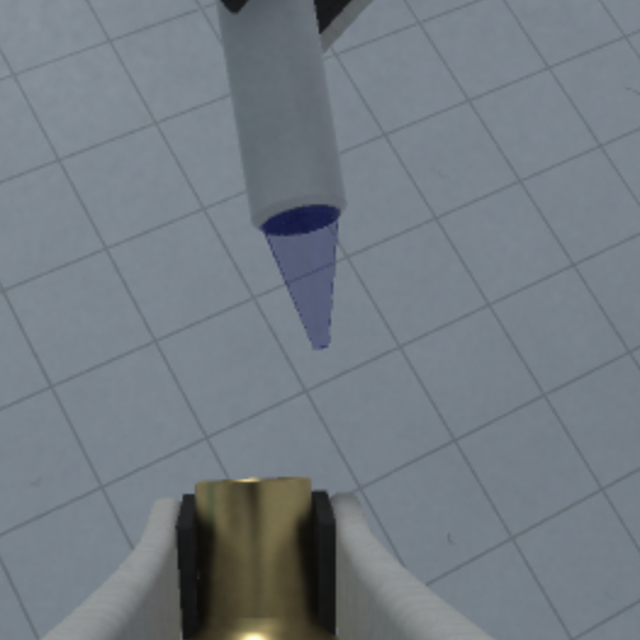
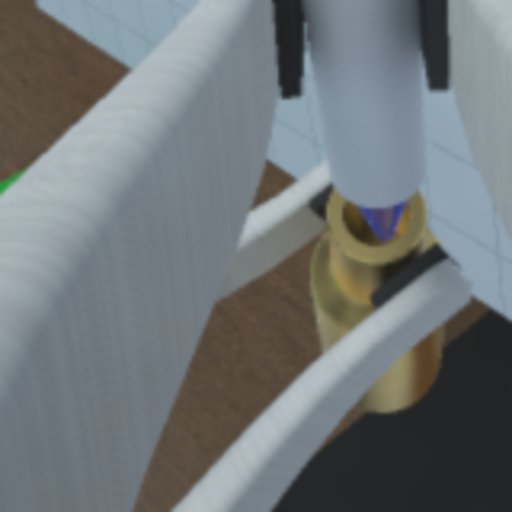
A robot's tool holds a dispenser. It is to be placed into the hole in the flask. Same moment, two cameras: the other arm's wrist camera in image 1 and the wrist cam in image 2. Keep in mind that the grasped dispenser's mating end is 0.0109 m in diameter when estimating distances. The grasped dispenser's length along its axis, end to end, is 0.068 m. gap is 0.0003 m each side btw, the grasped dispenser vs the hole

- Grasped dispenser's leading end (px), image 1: (321, 347)
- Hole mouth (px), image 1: (252, 479)
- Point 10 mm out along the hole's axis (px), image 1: (249, 410)
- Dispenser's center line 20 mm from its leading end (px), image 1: (297, 207)
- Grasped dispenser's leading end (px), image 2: (385, 235)
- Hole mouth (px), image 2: (376, 213)
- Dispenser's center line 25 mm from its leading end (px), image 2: (375, 139)
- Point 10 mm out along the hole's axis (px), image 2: (375, 187)
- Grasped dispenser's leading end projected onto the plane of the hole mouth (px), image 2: (386, 280)
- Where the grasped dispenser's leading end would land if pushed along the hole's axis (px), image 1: (326, 475)
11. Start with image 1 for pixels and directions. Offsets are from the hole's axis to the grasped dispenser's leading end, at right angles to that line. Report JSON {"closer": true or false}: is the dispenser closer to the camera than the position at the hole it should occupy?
{"closer": true}
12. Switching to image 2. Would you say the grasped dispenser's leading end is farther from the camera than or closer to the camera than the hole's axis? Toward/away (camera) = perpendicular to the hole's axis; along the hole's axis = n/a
Closer
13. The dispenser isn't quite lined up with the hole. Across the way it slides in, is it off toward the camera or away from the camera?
toward
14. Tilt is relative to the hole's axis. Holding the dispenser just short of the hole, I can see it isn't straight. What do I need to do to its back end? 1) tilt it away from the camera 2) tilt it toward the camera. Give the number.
2
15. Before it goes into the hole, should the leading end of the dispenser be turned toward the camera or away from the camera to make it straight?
away
